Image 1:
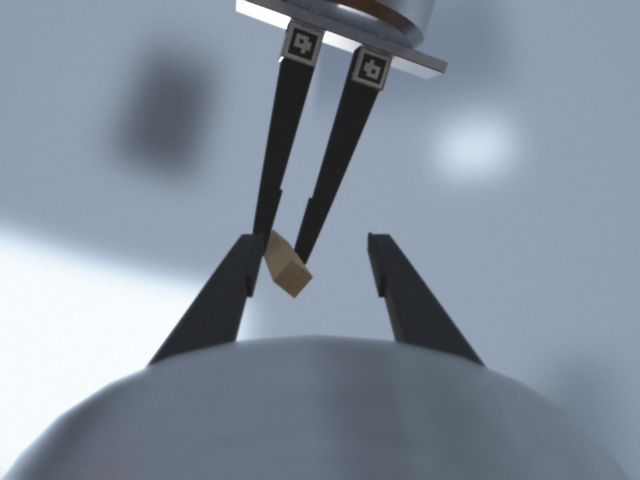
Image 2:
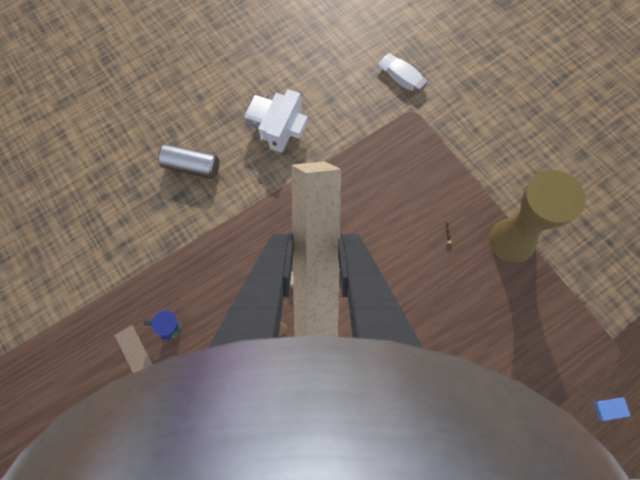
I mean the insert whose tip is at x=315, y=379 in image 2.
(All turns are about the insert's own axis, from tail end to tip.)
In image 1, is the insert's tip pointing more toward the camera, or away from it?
toward
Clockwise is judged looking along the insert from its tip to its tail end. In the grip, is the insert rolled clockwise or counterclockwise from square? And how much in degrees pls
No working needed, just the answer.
25° clockwise
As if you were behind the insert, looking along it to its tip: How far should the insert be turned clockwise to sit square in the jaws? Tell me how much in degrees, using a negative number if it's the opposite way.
25
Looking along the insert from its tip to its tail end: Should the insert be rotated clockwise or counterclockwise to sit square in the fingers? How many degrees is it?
25° counterclockwise
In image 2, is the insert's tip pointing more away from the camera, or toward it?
away
